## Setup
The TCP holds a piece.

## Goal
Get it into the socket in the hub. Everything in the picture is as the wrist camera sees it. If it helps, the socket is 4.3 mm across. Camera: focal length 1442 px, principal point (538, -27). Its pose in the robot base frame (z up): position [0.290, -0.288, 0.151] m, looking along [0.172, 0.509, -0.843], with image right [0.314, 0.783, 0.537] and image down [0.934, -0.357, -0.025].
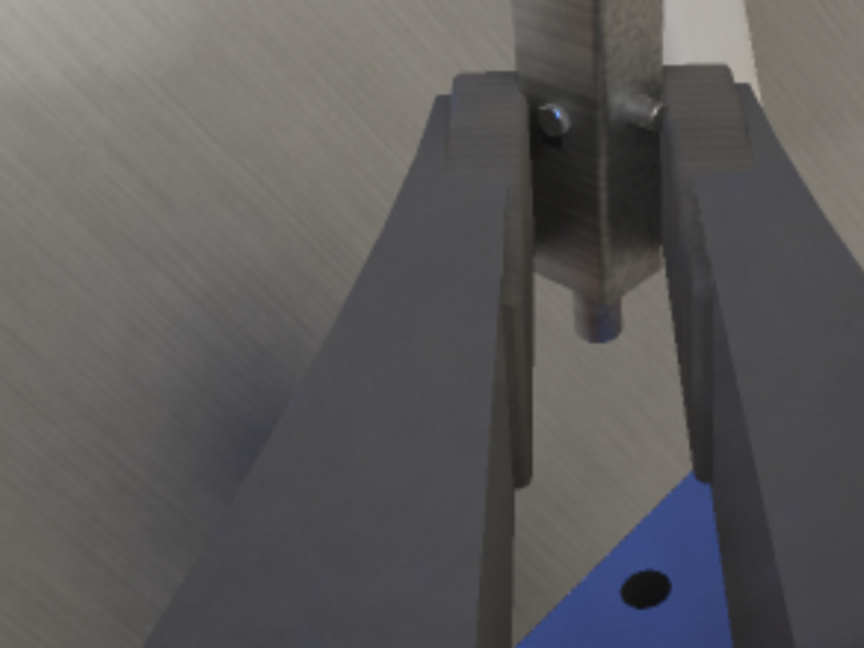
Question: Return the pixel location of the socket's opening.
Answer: (645, 589)
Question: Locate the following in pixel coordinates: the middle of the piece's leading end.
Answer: (598, 329)
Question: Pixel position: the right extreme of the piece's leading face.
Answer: (622, 327)
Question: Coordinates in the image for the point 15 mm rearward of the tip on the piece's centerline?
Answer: (592, 157)
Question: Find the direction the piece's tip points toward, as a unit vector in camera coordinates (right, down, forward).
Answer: [0.04, 0.93, 0.37]
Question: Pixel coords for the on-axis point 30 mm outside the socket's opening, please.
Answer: (572, 279)
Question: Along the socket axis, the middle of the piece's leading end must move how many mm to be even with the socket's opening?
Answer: 25.1 mm
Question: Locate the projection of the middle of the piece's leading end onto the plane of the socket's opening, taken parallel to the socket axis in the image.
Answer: (657, 584)
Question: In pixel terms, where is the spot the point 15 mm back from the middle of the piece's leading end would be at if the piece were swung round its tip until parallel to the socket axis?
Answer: (558, 158)
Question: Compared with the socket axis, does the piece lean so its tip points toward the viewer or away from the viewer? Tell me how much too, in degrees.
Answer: 3 degrees away
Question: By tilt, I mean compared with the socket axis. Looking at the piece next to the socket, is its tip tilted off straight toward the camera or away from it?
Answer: Its tip is tilted off away from the camera.
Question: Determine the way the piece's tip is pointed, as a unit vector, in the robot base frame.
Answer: [0.94, -0.11, -0.31]
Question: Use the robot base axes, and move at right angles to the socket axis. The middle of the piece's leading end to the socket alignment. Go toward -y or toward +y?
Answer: -y
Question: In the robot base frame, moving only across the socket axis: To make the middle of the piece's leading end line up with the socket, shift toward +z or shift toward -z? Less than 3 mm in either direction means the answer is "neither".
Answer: neither
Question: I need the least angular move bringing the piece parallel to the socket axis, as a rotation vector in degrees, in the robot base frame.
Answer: [1, -7, 6]
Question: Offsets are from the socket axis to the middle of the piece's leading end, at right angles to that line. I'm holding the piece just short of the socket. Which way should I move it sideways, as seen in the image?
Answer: Left.
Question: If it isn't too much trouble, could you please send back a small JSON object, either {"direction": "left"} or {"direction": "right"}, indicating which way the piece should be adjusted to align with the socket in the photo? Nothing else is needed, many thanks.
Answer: {"direction": "left"}
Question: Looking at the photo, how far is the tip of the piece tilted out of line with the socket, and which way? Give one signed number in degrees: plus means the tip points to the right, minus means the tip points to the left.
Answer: -9°
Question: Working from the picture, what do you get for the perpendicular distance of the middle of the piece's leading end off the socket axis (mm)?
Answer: 1.0
